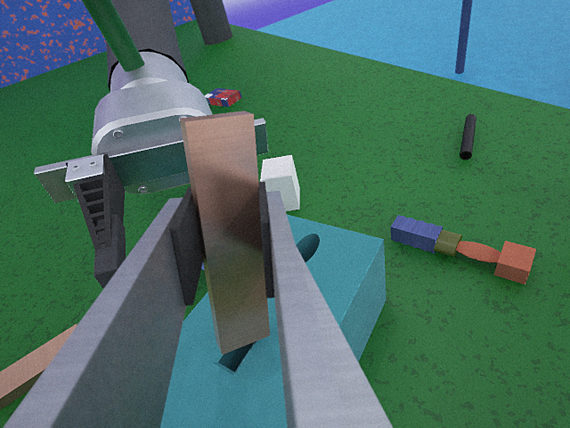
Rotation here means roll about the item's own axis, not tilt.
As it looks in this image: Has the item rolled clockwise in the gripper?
No
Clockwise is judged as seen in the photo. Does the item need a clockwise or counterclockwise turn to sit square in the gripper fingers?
Clockwise
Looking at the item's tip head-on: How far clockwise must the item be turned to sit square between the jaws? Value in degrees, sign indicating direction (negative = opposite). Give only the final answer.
-22
